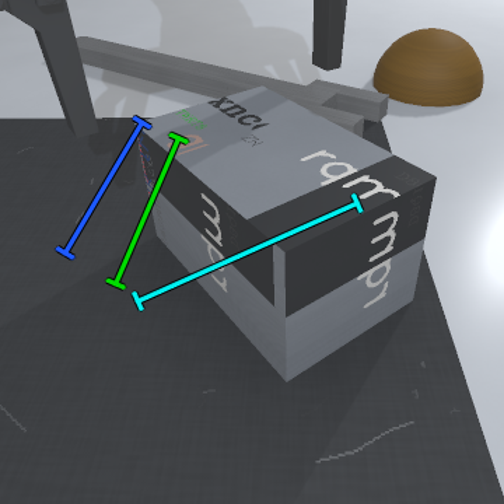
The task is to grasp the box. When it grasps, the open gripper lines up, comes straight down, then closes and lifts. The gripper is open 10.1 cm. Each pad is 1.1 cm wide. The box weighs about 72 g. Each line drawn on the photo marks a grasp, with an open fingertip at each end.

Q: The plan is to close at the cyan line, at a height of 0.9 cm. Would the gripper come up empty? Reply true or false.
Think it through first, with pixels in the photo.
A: Open fingertips: (137, 301) and (357, 203)
Way in: clear.
The fingers overlap it by 4.4 cm from their tips.
Width at the pads: 5.8 cm
Once gripped, the pads press on it head-on.
Weight: about 72 g
Center of mass: (272, 211), 0.4 cm horizontally from the middle of where it's gripped
The pads can hold that.
Answer: false
